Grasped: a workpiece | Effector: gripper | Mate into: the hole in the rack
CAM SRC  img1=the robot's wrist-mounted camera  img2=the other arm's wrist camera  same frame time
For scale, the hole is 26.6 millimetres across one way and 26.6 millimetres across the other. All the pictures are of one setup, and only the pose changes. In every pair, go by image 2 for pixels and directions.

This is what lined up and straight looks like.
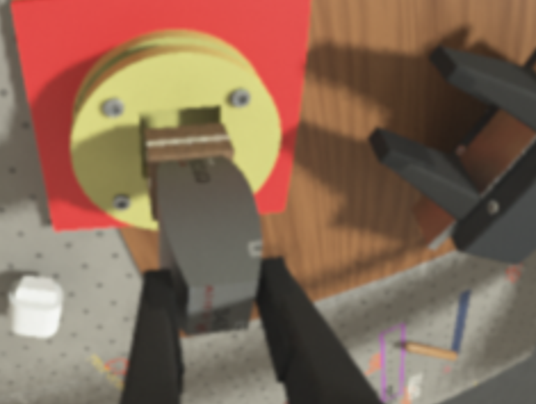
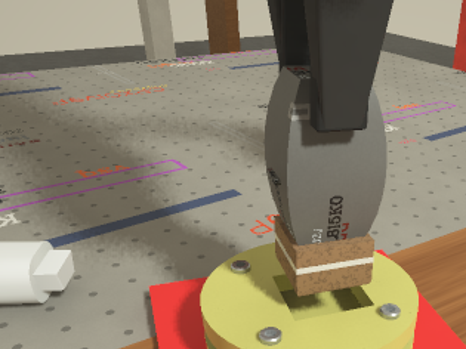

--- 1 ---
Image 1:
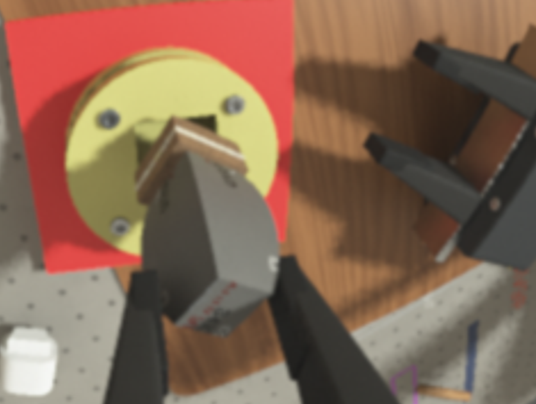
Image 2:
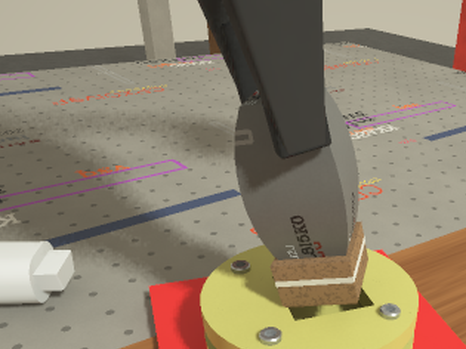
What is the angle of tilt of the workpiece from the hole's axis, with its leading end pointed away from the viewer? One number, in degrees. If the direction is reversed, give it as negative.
0
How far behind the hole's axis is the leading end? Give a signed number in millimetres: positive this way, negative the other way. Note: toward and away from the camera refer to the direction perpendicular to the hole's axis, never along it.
-1.1
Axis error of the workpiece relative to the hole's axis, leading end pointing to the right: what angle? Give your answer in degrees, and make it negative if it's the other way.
13
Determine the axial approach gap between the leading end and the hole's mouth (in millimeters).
3.1 mm
